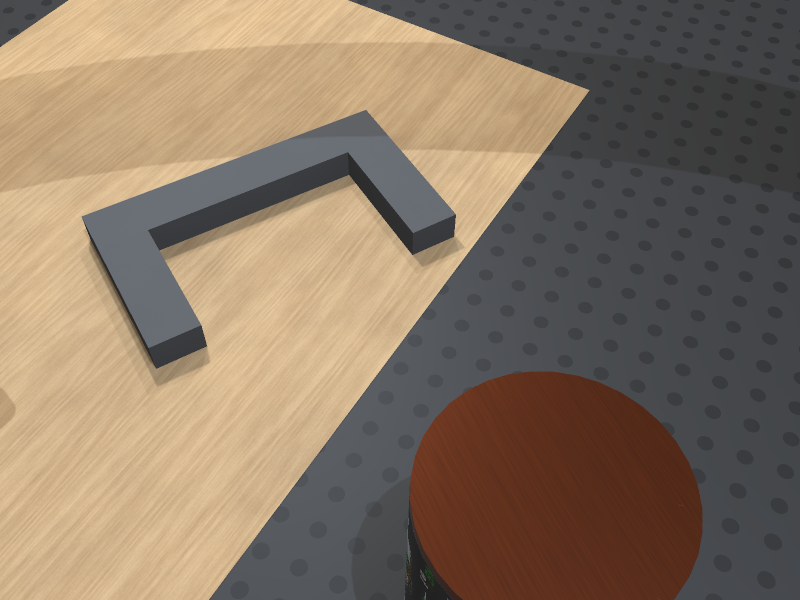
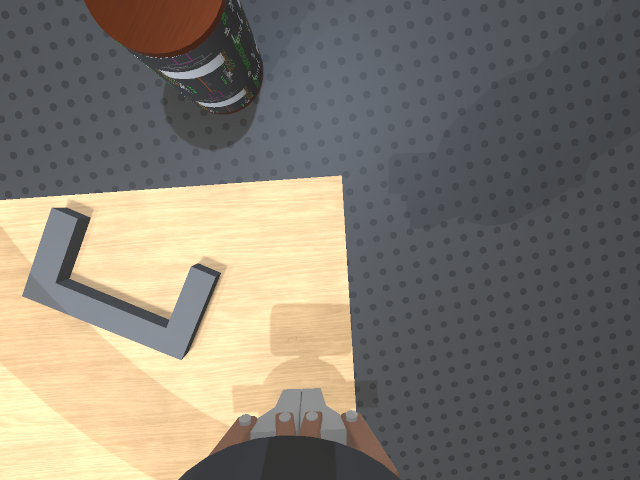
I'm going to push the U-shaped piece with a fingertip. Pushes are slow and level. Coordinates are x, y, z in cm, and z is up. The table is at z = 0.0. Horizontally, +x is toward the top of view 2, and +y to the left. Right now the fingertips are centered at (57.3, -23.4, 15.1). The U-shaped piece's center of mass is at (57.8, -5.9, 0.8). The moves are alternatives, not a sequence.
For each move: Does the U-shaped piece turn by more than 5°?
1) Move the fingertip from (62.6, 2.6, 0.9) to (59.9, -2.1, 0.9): No.
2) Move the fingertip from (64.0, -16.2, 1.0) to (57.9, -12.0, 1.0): Yes.
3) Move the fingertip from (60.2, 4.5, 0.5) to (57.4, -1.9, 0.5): Yes.
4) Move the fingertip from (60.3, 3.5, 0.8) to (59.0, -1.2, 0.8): No.
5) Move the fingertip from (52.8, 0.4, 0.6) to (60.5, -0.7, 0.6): Yes.
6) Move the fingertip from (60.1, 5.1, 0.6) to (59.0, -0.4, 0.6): No.
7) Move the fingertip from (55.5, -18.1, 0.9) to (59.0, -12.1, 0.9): Yes.
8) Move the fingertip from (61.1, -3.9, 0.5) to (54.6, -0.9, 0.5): Yes.
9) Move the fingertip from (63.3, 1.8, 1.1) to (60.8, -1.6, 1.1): No.
